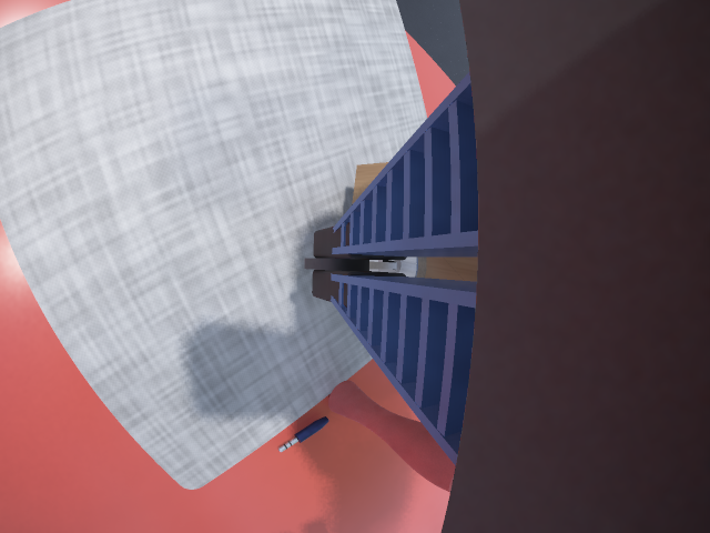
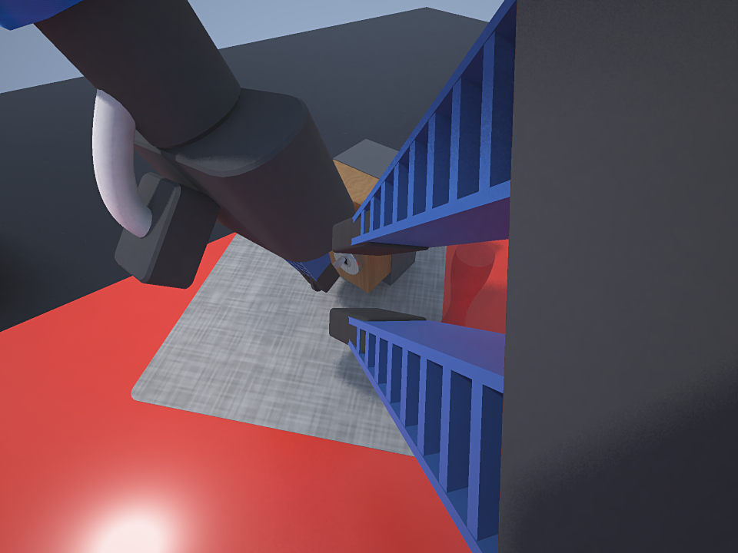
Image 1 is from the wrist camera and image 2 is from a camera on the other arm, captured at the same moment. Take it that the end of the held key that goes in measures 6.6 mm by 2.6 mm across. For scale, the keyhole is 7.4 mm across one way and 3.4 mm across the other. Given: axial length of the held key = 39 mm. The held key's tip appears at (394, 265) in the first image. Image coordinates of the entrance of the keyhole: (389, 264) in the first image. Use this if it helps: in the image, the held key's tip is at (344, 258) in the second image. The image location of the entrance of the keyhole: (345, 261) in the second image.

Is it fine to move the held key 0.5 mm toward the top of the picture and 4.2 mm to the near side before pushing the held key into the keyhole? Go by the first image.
Not yet. That move goes the wrong way. Twist the held key 8° clockwise, as seen from its rear end. Shift the held key 0.5 mm toward the top of the picture and 4.2 mm to the far side. Then guide it straight in.
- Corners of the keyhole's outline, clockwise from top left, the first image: (383, 258), (396, 261), (395, 270), (382, 267)
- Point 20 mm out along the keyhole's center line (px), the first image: (352, 263)
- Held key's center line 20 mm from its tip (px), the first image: (357, 264)
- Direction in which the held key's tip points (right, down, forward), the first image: [0.75, 0.02, 0.66]
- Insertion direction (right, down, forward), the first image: [0.75, 0.03, 0.66]
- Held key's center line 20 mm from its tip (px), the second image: (328, 272)
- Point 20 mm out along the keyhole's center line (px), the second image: (329, 274)
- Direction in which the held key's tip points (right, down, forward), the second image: [0.63, -0.59, 0.51]
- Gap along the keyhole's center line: 1.4 mm
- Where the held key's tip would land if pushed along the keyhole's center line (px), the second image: (345, 257)
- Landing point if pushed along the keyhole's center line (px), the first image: (396, 266)
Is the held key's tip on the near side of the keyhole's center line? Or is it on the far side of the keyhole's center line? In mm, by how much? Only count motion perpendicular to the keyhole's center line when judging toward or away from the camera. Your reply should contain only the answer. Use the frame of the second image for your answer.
3.5 mm to the near side
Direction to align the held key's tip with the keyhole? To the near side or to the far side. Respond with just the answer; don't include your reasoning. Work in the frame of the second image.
Far side
